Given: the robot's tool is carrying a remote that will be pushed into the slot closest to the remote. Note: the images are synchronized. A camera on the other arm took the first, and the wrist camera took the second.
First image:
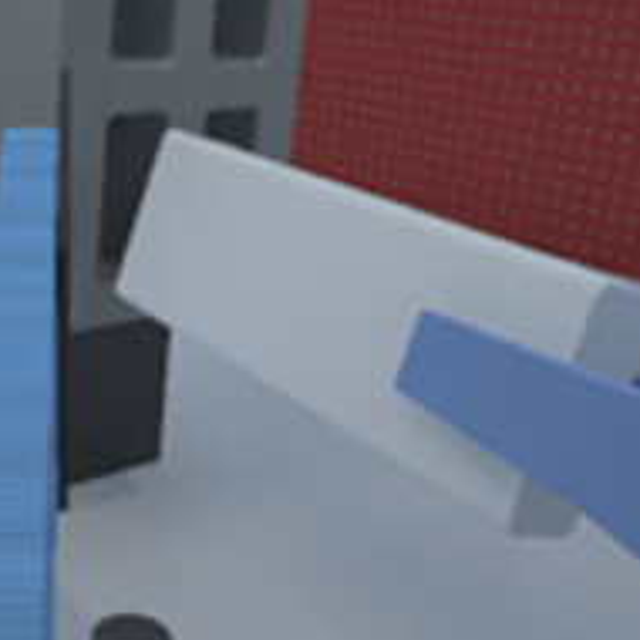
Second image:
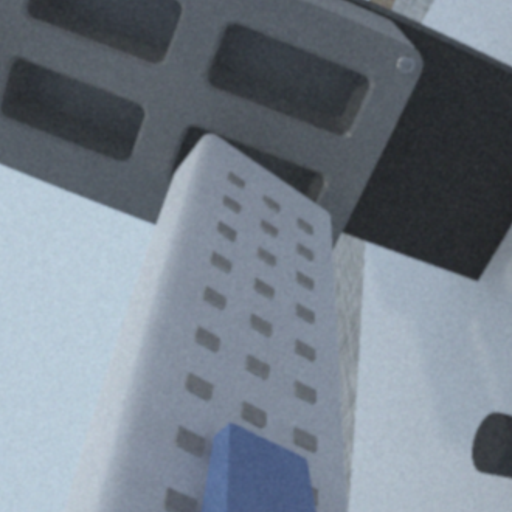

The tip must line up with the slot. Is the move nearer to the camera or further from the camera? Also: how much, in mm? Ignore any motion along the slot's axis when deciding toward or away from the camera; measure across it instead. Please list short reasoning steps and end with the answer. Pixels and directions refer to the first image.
The first image: tip at x=169, y=219, slot at x=134, y=199
The second image: tip at x=253, y=197, slot at x=246, y=179
Let g be the gap along the axis, d the offset away from the first image's camera, and s the offset downward in the first image
s ≈ 1.8 mm
In the first image it looks 10.4 mm out along the axis: 0.65 g + 0.76 d = 10.4
In the second image it looks 4.8 mm out along the axis: 0.4 g - 0.76 d + 0.5 s = 4.8
Solving: g = 13.6 mm, d = 2.0 mm
Answer: 2.0 mm nearer

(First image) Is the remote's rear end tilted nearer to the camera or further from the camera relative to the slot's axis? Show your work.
Tip at x=169, y=219
50 mm back along its center line: x=293, y=277
If it were straight, that would be at x=308, y=271
The difference has a component of 11.5 px nearer to the camera
At about 2.89 px/mm, that's 11.5 / 2.89 = 4.0 mm
Its rear end leans asin(4.0 / 50) = 5° that way, so its tip points further from the camera
Answer: Nearer

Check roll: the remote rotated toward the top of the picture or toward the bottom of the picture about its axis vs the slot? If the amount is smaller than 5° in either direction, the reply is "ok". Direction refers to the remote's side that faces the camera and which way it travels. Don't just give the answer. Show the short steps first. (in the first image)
Across its tip, its midline runs from x=142, y=300 to x=195, y=136
Matched to the slot, that would run from x=161, y=300 to x=177, y=134
So it's rolled about 15° toward the top of the picture
Answer: Up

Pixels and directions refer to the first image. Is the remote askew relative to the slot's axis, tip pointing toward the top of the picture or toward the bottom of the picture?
Up
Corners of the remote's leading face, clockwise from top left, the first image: x=166, y=127, x=224, y=144, x=171, y=305, x=112, y=295
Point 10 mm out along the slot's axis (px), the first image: x=157, y=207
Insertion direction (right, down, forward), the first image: [-0.58, -0.25, 0.77]
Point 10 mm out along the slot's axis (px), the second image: x=244, y=193
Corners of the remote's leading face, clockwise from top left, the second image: x=208, y=129, x=334, y=215, x=293, y=258, x=170, y=178
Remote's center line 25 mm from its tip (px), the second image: x=246, y=245
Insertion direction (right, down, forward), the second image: [-0.03, -0.39, 0.92]
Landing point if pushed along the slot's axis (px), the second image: x=255, y=178
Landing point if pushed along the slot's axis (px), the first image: x=137, y=207
